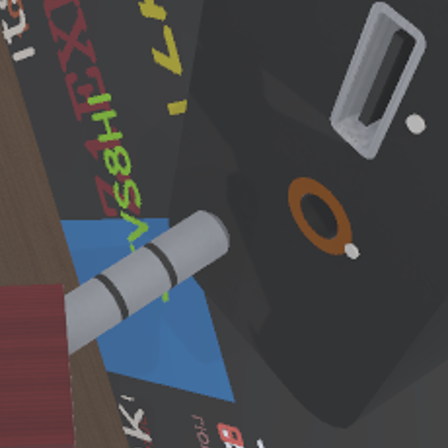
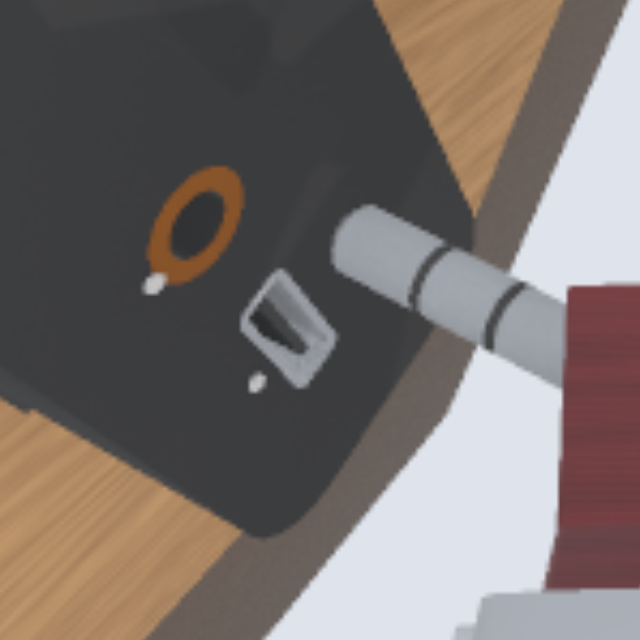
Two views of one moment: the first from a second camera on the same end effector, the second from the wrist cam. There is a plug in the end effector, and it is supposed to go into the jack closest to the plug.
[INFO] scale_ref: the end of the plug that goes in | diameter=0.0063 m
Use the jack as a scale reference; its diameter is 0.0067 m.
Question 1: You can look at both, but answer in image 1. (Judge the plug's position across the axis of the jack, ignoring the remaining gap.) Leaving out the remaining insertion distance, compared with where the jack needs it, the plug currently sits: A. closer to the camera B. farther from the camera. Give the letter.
B

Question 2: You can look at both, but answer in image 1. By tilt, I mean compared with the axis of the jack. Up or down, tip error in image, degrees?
Up 2.2°

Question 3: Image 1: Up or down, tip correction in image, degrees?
Down 2.2°

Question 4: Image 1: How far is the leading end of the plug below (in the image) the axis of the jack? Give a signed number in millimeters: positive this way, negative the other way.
-5.2

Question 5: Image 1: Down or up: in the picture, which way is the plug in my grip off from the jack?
up
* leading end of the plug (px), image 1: (217, 228)
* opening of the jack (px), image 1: (319, 216)
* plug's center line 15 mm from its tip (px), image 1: (122, 289)
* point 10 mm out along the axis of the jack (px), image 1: (257, 253)
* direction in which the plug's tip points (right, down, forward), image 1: [0.83, -0.50, 0.23]
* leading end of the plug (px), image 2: (349, 234)
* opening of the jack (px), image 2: (197, 225)
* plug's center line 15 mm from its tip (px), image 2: (491, 308)
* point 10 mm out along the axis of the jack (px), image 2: (290, 272)
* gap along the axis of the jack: 12.1 mm
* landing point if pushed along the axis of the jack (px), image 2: (237, 179)
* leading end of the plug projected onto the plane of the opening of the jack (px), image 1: (291, 185)

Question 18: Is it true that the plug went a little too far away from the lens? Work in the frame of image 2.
Yes

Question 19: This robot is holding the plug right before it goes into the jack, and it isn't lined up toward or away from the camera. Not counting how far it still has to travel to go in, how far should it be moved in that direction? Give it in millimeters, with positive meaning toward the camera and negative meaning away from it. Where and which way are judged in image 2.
+1.8 mm
